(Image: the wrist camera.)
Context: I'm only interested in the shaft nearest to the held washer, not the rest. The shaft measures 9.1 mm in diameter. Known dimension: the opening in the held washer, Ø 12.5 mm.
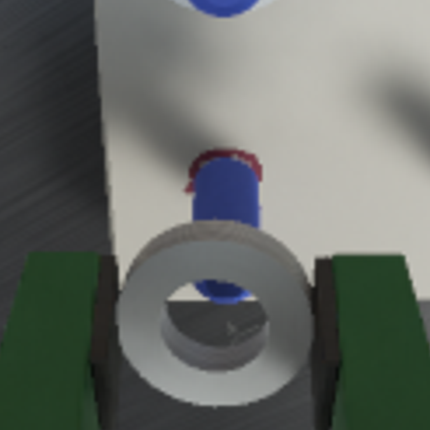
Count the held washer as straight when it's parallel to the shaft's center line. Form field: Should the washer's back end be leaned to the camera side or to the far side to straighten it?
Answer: The back end should be leaned 4° to the far side.

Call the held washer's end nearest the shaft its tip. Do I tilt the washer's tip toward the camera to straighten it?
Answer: Yes.

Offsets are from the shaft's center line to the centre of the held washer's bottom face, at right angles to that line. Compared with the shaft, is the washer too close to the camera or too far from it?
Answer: Too close

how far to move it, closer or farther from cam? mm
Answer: farther, 1.0 mm

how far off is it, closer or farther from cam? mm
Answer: closer, 1.0 mm

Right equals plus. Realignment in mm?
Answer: 1.0 mm

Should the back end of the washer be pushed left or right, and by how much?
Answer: Right, 4°
